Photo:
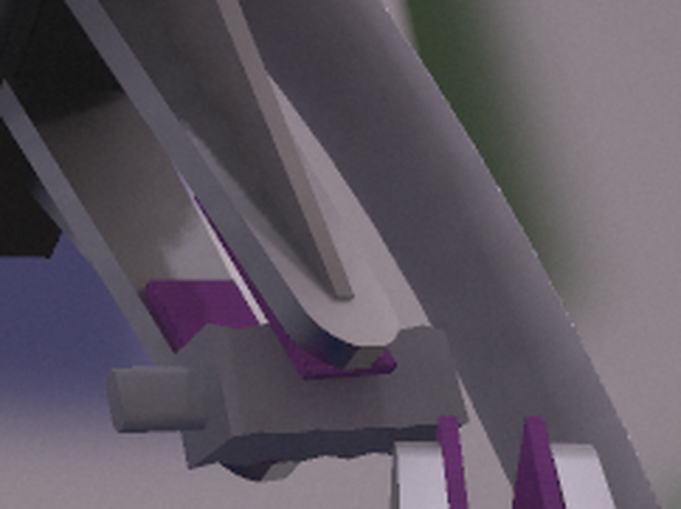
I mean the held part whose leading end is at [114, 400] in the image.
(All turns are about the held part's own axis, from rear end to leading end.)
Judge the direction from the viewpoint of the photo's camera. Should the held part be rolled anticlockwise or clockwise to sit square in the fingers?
anticlockwise
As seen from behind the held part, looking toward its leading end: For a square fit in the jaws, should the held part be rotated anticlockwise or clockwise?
clockwise
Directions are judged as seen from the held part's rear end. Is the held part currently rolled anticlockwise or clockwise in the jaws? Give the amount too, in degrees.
anticlockwise, 18 deg
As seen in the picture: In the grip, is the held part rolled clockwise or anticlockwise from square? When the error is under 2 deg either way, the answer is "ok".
clockwise
